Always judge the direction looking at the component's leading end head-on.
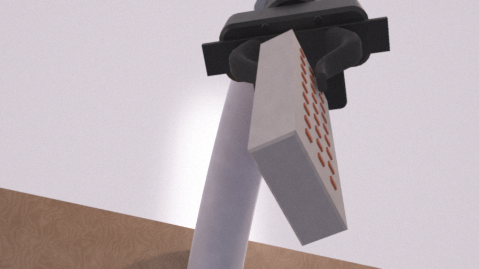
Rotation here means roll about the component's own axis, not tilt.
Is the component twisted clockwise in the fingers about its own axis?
no
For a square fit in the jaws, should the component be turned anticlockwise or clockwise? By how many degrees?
18° clockwise
